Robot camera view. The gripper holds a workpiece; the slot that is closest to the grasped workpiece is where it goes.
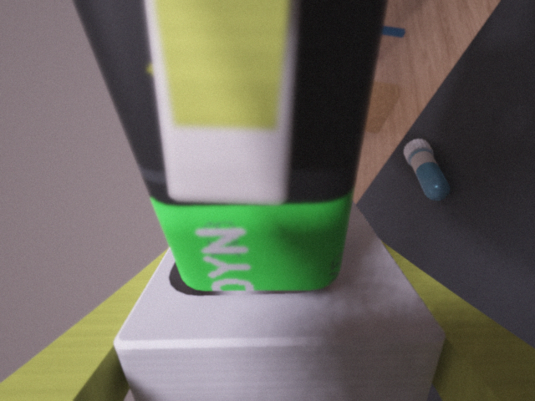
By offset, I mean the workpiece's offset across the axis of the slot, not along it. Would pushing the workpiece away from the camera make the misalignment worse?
No

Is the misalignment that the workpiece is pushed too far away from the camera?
No

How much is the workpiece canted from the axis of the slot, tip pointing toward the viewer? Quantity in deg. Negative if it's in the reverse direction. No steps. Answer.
-15

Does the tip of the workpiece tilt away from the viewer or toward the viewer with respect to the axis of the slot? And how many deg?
away, 15°

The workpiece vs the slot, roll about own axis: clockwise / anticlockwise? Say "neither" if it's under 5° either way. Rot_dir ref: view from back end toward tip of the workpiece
neither

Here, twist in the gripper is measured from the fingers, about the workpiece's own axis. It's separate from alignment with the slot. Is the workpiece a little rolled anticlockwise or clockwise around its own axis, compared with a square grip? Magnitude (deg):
0°

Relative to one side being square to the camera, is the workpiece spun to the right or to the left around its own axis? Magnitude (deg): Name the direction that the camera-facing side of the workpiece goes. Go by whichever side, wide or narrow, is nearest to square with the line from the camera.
left, 6°

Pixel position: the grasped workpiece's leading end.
(261, 229)

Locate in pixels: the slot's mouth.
(253, 244)

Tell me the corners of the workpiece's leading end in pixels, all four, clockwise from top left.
(206, 190), (323, 187), (346, 290), (172, 291)

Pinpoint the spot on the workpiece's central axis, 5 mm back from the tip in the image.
(260, 213)

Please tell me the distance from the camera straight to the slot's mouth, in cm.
7.4 cm

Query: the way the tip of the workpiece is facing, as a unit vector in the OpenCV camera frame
[0.05, 0.78, 0.62]

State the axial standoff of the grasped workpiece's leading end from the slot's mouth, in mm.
7.4 mm

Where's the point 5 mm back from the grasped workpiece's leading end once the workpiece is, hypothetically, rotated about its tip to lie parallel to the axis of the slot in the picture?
(260, 210)

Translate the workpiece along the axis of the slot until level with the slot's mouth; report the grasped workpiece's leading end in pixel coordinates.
(263, 256)

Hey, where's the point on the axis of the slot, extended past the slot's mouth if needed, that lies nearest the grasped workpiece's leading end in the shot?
(251, 219)

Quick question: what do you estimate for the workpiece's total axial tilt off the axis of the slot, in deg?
15°
